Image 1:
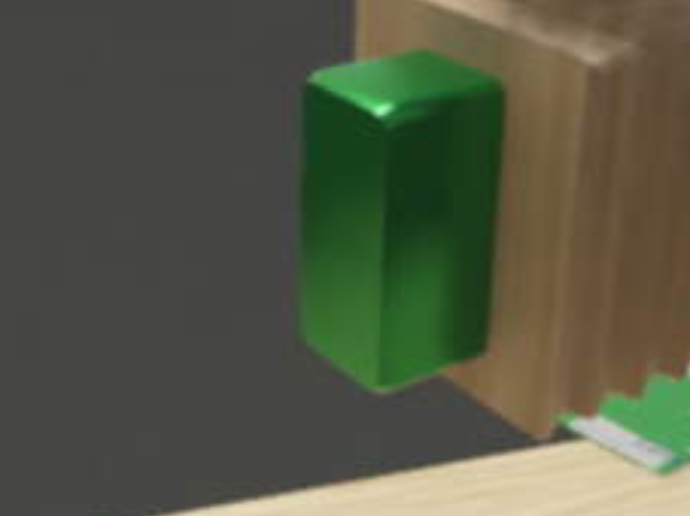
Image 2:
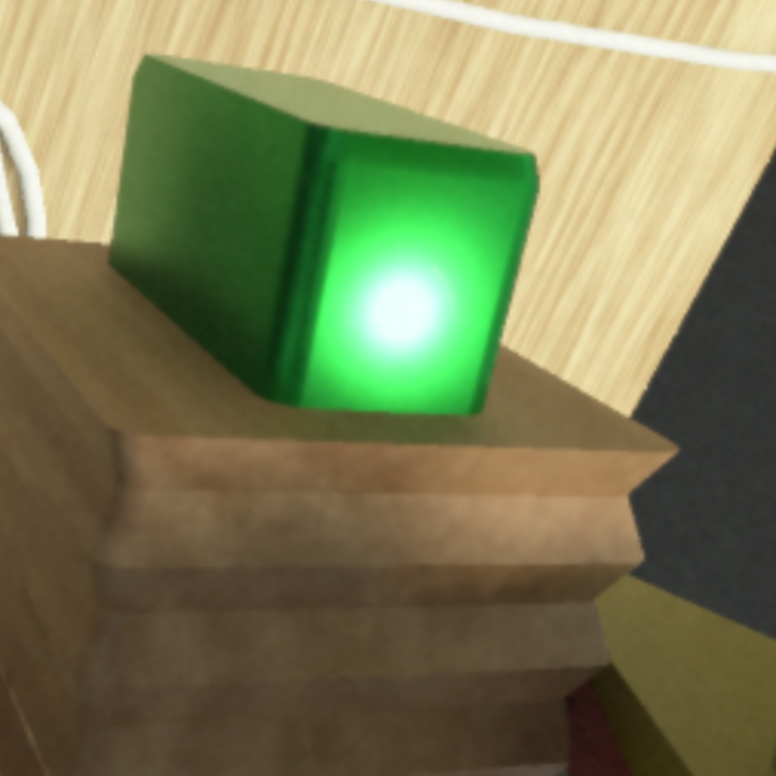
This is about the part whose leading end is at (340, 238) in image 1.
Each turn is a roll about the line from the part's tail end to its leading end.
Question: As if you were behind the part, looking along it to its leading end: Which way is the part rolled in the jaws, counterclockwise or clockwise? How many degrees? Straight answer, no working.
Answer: 22 degrees clockwise
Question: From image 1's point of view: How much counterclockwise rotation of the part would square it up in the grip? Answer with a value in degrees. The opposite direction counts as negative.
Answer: -22
